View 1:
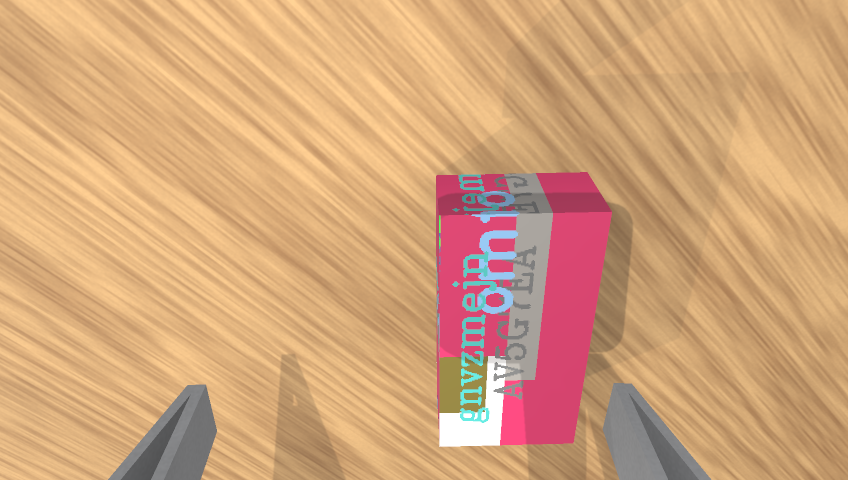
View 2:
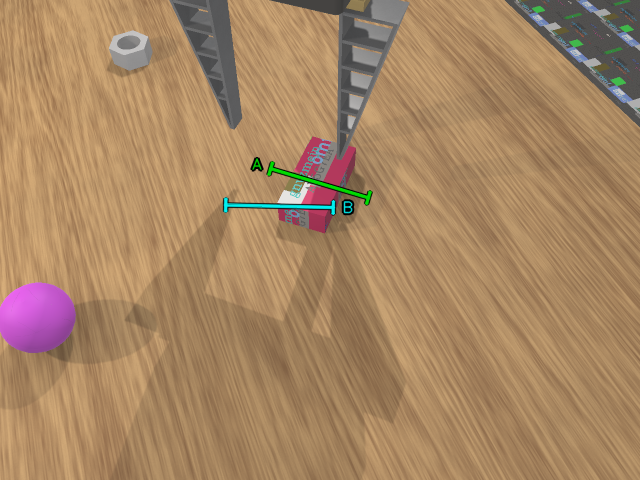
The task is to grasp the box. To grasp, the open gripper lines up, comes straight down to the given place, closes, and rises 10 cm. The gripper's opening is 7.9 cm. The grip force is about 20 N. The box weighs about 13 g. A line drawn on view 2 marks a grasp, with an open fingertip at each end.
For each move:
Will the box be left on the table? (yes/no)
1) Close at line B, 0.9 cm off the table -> yes
